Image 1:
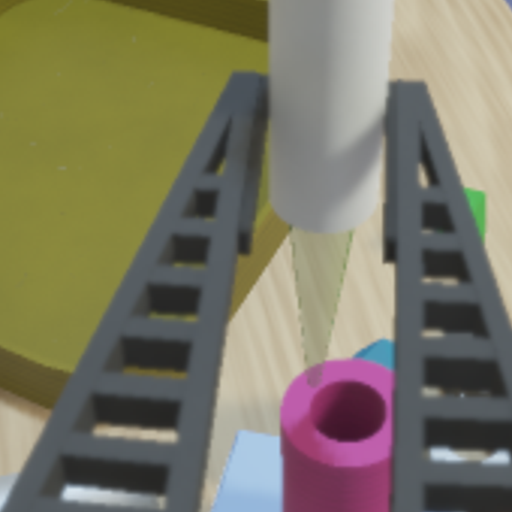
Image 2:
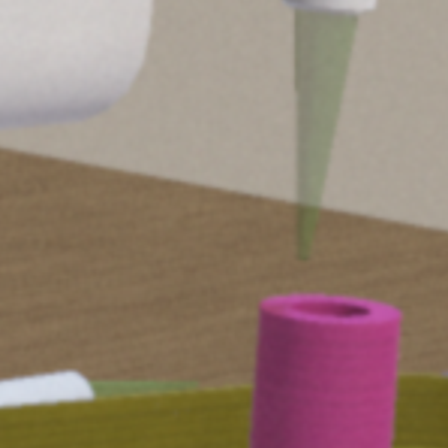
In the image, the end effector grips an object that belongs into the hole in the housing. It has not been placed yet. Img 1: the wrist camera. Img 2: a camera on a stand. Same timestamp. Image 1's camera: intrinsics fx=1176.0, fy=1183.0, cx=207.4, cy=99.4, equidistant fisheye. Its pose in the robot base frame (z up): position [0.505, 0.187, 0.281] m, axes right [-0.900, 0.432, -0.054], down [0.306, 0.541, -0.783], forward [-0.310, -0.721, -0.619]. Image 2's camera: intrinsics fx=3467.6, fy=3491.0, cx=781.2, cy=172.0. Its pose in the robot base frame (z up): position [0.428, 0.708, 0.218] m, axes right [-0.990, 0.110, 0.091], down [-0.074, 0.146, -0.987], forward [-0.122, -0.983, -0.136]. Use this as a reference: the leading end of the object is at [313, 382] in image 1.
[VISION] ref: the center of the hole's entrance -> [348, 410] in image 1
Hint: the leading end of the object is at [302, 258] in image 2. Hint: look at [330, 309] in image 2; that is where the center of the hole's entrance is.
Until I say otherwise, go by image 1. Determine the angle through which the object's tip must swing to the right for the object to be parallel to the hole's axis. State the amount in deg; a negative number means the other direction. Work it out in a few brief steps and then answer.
Tip at [313, 382]
50 mm back along its center line: [324, 182]
If it were straight, that would be at [316, 184]
The difference has a component of 7.4 px to the right
At about 6.39 px/mm, that's 7.4 / 6.39 = 1.2 mm
Its upper end leans asin(1.2 / 50) = 1° that way, so its tip points to the left
So: 1

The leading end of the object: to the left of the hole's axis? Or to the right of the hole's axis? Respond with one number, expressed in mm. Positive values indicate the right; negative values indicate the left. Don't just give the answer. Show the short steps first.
Tip at [313, 382], hole at [348, 410]
Gap along the axis ≈ 8.4 mm
Pushed straight in, it lands at [313, 409]
Its miss has a component of 35.3 px to the left
Scale that way ≈ 5.23 px/mm
Offset = 35.3 / 5.23 = 6.7 mm
So: -6.7
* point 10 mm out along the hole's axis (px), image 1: [350, 378]
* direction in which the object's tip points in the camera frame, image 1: [0.03, 0.79, 0.62]
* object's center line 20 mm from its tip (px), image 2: [313, 151]
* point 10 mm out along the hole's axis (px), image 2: [334, 255]
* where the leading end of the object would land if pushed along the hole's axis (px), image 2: [299, 303]

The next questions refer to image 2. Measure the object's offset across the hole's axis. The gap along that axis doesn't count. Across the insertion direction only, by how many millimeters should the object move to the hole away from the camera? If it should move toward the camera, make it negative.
-3.6 mm
